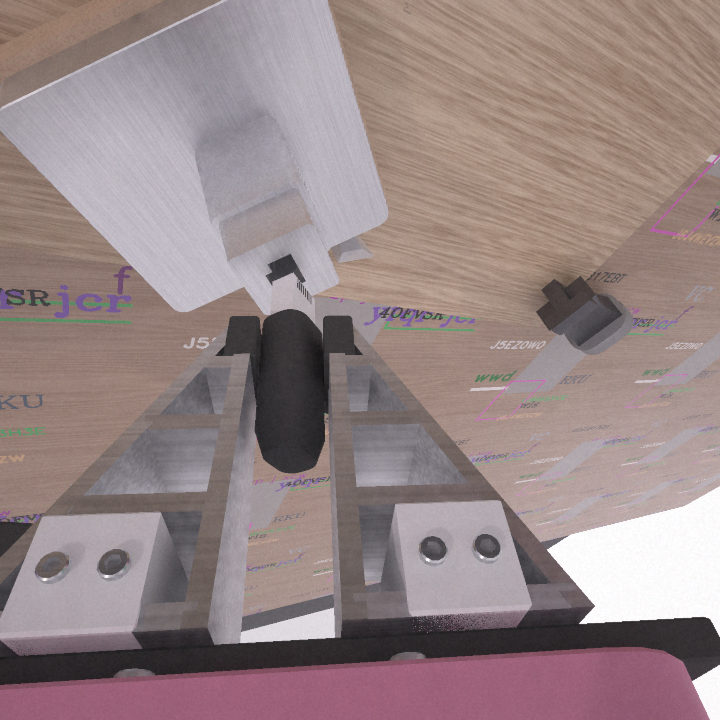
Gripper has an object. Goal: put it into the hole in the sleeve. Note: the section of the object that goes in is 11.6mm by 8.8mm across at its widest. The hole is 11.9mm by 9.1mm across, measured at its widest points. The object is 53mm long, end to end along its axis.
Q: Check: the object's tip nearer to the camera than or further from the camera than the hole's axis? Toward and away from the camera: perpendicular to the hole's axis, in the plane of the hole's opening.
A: Further

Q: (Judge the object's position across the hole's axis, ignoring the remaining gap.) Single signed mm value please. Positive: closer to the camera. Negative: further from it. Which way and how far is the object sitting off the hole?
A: -2.3

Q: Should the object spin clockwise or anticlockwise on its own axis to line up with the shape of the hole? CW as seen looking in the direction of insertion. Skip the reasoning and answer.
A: Clockwise

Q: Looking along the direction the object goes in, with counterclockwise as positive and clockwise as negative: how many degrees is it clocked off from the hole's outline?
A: 9.6°

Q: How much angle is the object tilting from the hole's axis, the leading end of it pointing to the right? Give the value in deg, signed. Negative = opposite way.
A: 13.9

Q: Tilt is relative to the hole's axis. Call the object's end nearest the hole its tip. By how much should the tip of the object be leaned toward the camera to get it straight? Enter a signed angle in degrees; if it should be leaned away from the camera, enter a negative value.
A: 4.9°

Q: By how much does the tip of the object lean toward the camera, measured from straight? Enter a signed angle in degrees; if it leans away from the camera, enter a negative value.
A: -4.9°

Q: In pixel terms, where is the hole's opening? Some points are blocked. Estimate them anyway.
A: (287, 273)

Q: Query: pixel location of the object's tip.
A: (294, 290)

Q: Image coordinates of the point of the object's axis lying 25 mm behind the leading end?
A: (292, 359)

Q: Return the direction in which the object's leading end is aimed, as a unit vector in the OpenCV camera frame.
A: [-0.06, -0.78, 0.63]

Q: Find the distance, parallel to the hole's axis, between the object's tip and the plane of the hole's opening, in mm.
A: 4.9 mm

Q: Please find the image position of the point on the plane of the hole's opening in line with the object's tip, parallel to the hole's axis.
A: (290, 278)

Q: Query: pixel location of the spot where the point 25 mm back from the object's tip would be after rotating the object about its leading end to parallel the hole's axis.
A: (317, 359)
